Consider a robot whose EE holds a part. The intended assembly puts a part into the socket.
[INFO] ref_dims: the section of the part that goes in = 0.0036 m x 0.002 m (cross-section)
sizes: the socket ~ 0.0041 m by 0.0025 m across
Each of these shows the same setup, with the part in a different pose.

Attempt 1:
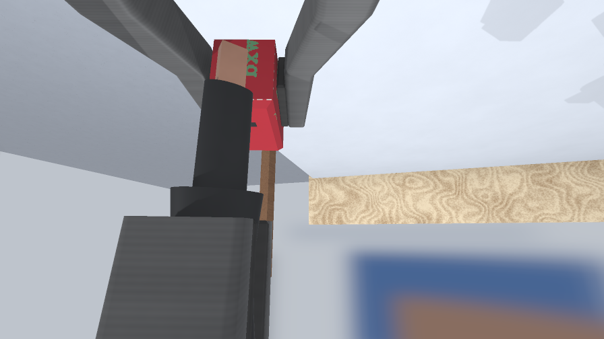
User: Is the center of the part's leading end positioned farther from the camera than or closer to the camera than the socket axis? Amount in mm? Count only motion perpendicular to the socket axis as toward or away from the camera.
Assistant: 25.8 mm closer

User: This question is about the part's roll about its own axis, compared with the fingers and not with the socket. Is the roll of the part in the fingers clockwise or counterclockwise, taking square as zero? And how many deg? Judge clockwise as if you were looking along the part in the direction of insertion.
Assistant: 32° clockwise

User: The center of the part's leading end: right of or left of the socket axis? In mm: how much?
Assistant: 3.4 mm left

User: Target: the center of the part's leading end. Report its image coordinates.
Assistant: [233, 48]

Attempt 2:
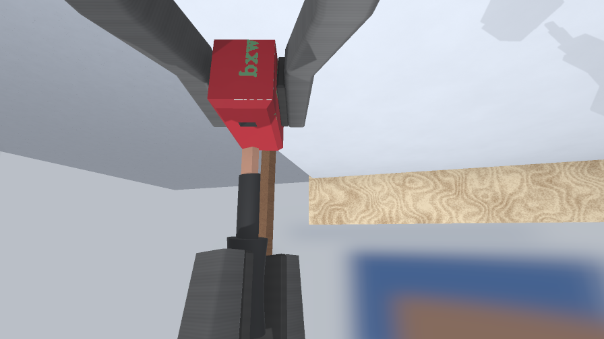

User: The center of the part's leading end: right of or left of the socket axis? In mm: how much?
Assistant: 1.0 mm right

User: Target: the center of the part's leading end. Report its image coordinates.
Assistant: [250, 148]

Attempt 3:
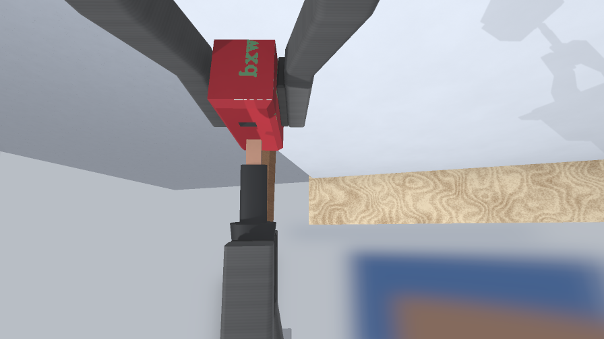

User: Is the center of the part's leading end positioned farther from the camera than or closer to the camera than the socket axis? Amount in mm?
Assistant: 2.6 mm farther

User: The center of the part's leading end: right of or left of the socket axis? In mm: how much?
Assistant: 1.8 mm right

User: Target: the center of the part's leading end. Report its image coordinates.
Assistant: [254, 140]

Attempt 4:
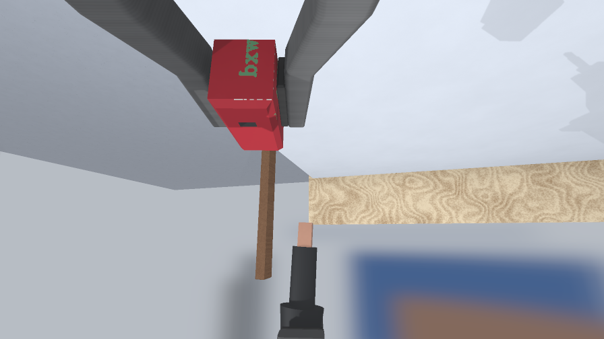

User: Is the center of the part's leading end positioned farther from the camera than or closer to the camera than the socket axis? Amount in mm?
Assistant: 12.0 mm farther

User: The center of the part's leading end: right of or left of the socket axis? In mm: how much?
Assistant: 15.3 mm right

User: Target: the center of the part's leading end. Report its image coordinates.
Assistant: [305, 222]

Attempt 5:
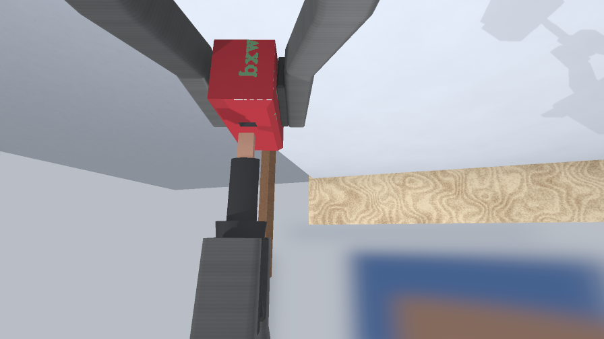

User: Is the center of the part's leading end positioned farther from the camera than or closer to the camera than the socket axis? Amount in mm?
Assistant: 0.0 mm

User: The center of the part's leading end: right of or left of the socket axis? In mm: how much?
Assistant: 0.0 mm

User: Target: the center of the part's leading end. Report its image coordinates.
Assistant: [247, 134]

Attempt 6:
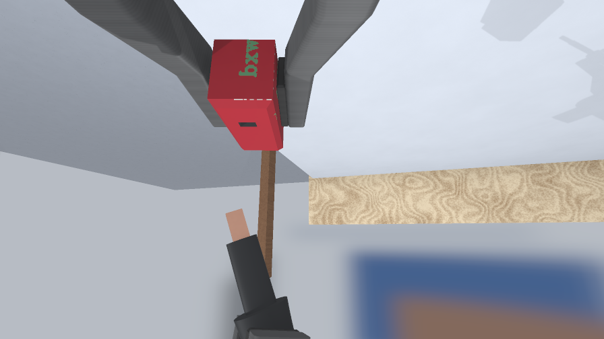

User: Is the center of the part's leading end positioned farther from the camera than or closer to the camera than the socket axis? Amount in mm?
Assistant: 0.5 mm farther

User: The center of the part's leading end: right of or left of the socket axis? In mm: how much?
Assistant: 1.8 mm left

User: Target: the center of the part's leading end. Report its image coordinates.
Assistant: [233, 211]

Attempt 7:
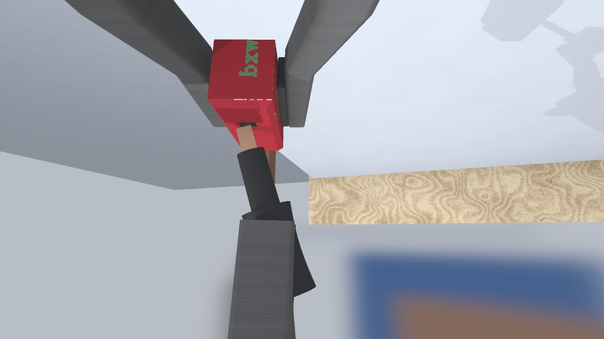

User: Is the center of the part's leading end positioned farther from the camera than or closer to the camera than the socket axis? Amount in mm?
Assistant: 0.9 mm farther

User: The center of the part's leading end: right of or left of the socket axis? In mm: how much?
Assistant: 0.8 mm left

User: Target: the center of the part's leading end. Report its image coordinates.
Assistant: [244, 128]

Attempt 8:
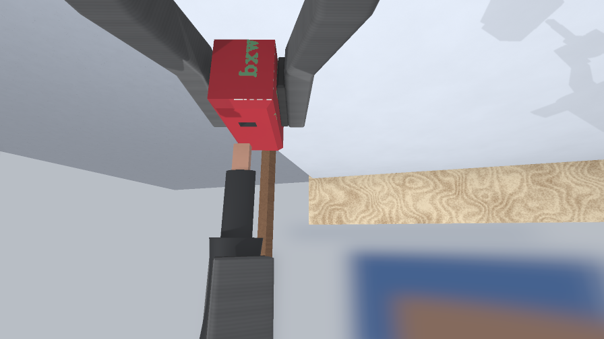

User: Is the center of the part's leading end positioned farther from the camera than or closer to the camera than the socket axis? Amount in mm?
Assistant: 1.8 mm closer

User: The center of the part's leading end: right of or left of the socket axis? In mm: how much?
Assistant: 0.8 mm left

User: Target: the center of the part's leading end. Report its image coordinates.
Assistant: [242, 144]
